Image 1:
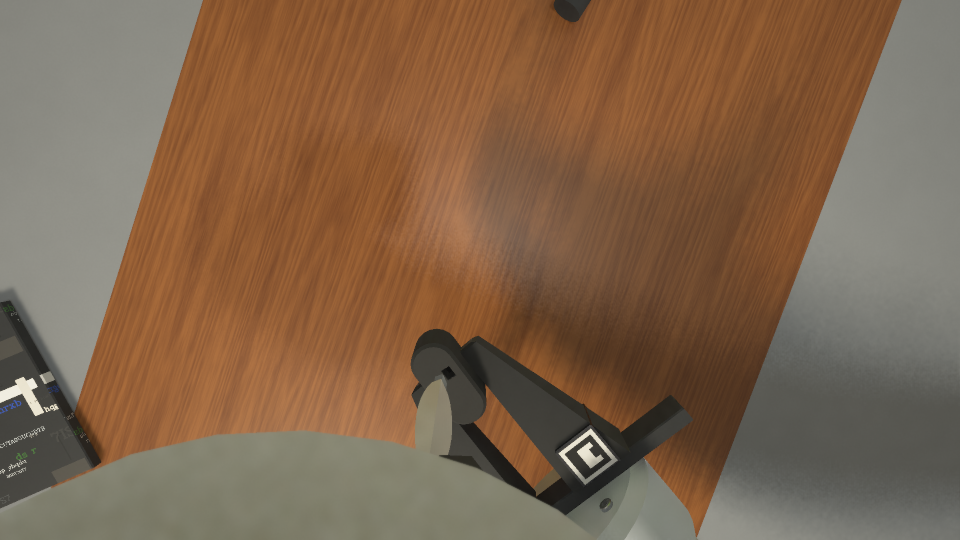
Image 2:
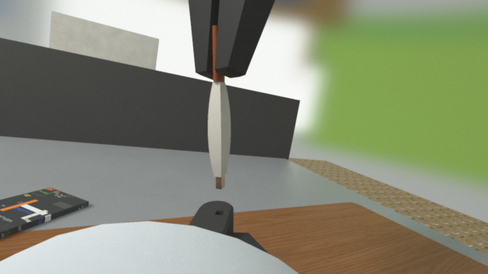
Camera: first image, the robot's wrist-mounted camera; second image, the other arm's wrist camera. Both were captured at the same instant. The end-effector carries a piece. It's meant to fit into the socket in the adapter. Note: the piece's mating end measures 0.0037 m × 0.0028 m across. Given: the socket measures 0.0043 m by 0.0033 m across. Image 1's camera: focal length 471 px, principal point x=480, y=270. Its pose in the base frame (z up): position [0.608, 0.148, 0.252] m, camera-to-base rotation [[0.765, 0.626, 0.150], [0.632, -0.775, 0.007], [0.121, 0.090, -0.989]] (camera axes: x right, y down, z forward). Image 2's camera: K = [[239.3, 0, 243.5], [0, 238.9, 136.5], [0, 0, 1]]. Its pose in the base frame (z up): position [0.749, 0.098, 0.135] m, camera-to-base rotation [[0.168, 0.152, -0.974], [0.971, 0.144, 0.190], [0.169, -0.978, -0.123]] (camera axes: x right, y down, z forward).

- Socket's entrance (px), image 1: x=448, y=373
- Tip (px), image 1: x=441, y=379
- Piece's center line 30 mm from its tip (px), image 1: x=433, y=428
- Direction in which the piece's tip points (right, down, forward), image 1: [-0.01, -0.22, 0.98]
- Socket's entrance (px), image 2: x=219, y=212
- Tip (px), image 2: x=220, y=187
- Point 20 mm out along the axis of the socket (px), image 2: x=219, y=169
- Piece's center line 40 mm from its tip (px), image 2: x=219, y=98
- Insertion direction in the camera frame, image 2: [0.00, 0.99, 0.15]
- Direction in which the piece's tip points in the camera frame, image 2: [0.00, 0.99, 0.15]
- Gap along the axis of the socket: 0.010 m
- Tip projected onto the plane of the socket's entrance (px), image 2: x=220, y=209
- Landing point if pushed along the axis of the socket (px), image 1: x=443, y=366
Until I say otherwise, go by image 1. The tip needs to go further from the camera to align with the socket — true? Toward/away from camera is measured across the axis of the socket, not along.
Yes
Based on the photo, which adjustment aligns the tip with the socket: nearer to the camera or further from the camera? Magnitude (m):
Further, 0.002 m
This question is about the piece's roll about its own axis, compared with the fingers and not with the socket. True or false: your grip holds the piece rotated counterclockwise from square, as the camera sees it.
True
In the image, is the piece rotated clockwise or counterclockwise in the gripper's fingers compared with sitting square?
counterclockwise
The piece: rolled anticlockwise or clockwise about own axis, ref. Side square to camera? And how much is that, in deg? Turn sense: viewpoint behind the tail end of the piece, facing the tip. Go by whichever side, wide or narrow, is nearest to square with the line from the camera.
Anticlockwise, 30°
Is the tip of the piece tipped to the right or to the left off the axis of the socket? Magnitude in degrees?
0°
